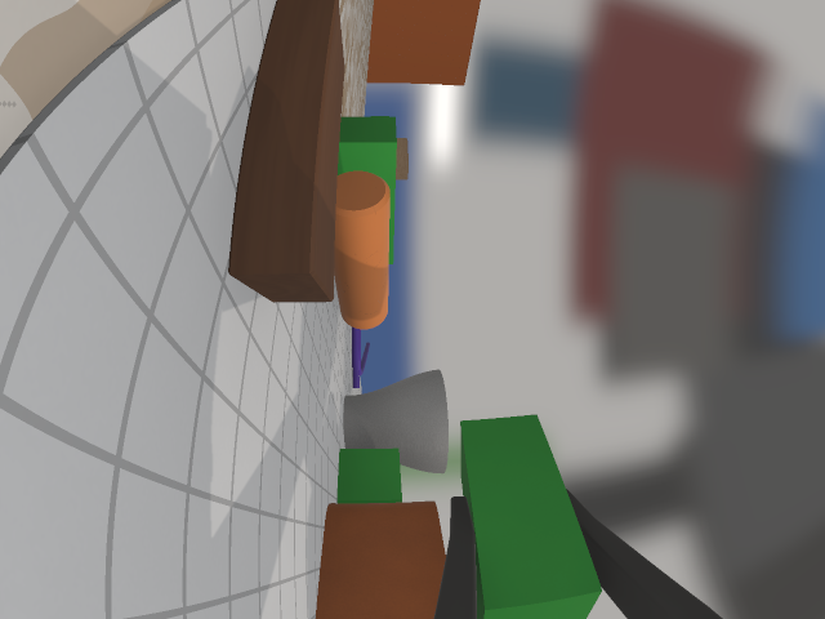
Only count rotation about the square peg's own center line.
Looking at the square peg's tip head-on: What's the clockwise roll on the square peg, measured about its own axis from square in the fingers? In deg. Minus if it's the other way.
4

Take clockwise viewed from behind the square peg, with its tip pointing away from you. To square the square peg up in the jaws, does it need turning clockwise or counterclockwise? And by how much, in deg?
Clockwise, 4°
